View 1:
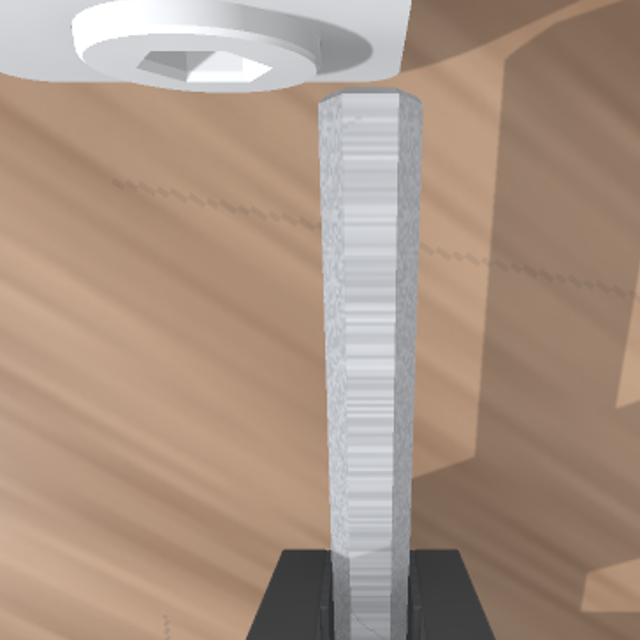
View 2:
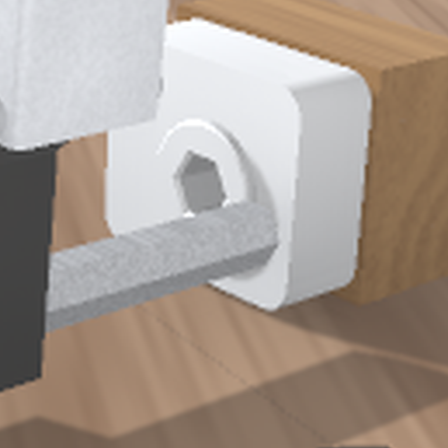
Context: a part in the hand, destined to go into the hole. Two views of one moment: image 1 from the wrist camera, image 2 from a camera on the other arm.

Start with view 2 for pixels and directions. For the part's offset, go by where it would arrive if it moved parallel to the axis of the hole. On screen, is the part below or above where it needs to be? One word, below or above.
below
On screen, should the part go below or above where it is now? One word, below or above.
above
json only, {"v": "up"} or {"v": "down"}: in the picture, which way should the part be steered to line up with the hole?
{"v": "up"}
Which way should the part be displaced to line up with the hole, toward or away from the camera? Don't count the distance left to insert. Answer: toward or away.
away
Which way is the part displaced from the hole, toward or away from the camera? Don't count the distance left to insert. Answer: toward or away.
toward
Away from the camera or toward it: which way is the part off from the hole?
toward
